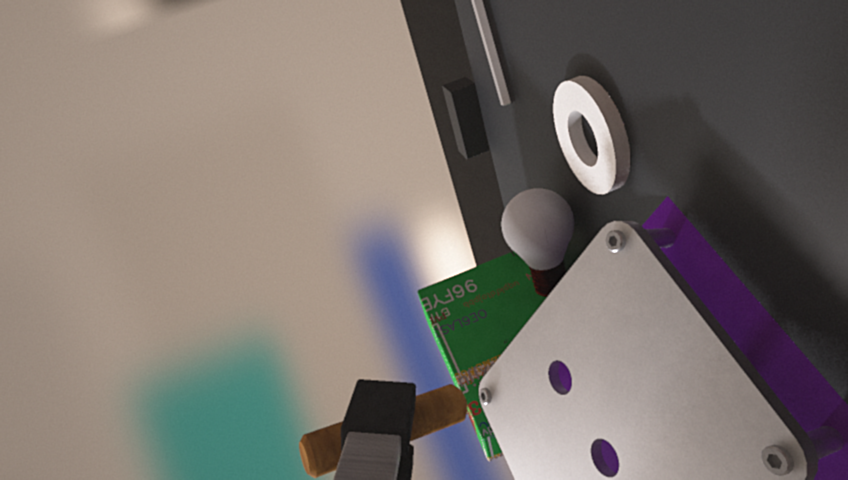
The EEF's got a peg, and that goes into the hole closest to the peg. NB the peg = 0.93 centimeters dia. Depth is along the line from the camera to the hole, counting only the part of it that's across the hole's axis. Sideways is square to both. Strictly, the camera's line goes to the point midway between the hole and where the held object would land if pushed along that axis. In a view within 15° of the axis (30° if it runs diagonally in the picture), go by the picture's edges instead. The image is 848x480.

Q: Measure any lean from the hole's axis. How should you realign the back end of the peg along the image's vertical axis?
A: Tilt it up
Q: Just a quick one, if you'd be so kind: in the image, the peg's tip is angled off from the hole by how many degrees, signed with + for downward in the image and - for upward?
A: -7°
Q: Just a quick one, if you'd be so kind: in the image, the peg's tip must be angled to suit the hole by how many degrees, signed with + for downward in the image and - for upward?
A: +7°
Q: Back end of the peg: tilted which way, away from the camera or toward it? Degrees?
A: Away from the camera, 4°
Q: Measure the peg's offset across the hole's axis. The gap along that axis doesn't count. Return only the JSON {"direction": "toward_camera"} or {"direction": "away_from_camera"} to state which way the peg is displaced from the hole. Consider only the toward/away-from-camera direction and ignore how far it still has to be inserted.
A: {"direction": "toward_camera"}
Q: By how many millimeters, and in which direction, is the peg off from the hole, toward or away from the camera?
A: 2.8 mm toward the camera
